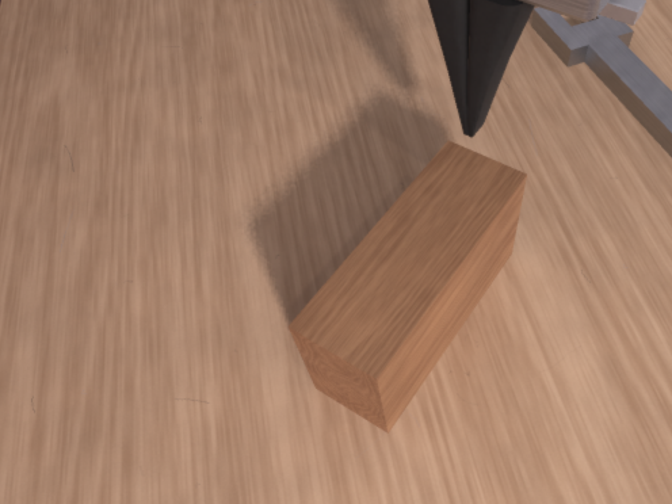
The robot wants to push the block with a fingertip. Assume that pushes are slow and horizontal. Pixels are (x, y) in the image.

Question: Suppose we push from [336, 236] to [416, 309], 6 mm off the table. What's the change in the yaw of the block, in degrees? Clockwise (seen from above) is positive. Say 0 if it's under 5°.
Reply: 0
